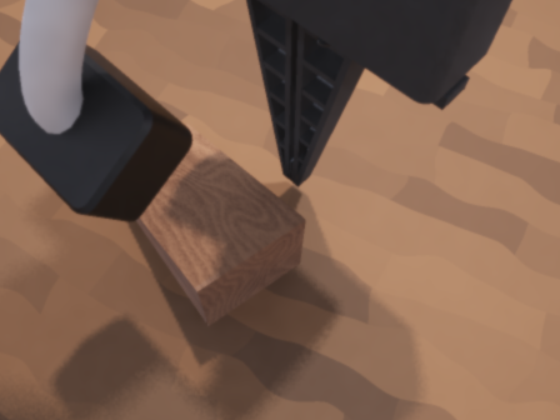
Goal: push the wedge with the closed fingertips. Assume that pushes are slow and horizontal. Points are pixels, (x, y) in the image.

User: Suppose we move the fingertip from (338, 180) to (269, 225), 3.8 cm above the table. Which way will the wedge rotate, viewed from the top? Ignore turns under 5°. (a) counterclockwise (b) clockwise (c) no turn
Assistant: b
